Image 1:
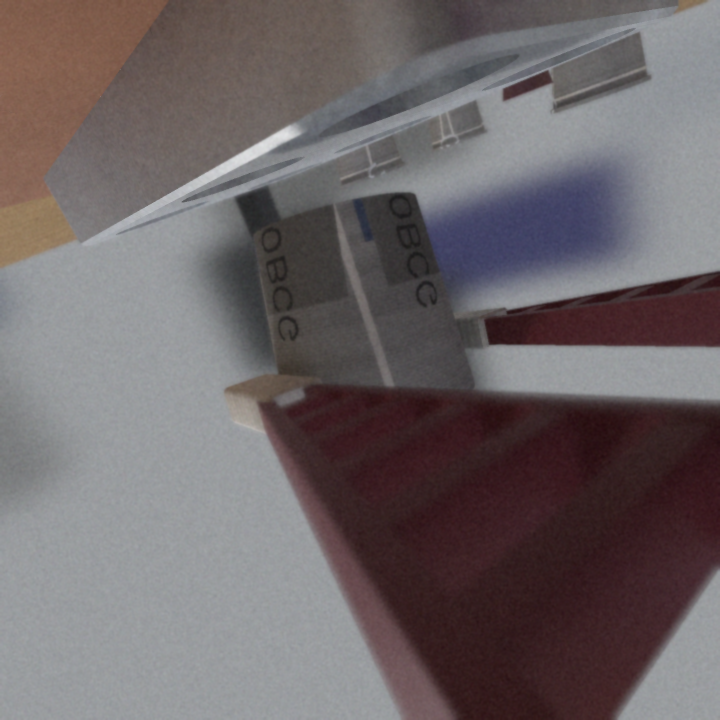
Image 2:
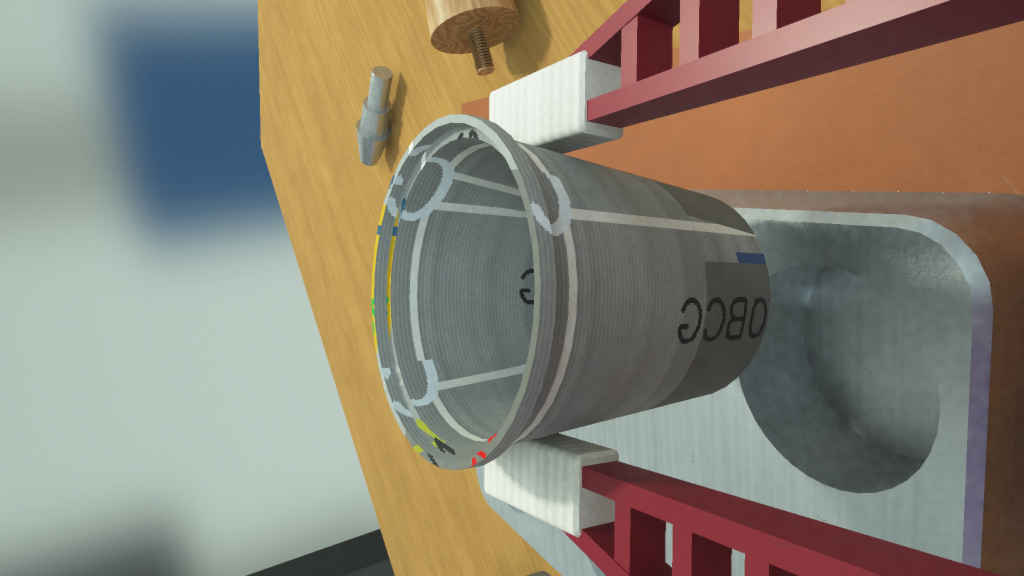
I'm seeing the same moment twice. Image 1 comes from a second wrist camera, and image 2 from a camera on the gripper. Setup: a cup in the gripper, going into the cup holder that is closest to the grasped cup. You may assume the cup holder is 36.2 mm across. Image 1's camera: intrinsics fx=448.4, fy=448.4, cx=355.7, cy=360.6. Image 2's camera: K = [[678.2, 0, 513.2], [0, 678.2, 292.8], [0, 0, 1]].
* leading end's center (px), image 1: (334, 218)
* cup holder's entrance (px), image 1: (413, 99)
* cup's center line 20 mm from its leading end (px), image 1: (358, 317)
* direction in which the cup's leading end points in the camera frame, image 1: [-0.24, -0.96, -0.17]
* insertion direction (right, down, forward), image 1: [-0.32, -0.87, -0.37]
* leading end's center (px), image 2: (682, 295)
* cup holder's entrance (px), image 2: (822, 378)
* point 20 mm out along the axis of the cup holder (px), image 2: (727, 412)
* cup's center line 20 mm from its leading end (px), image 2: (586, 293)
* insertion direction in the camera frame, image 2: [0.88, -0.19, 0.44]
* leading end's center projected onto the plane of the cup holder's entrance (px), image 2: (747, 279)
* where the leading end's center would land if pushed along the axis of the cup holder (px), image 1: (307, 140)
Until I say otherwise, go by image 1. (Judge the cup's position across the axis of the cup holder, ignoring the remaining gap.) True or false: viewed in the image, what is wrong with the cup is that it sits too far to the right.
False
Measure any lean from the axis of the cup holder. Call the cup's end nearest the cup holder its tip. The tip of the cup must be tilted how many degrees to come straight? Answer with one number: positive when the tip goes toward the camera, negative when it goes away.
+13°
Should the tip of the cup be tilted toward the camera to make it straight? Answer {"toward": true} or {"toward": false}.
{"toward": true}
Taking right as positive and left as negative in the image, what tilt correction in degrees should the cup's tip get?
-4°
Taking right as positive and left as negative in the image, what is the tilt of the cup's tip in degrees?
4°
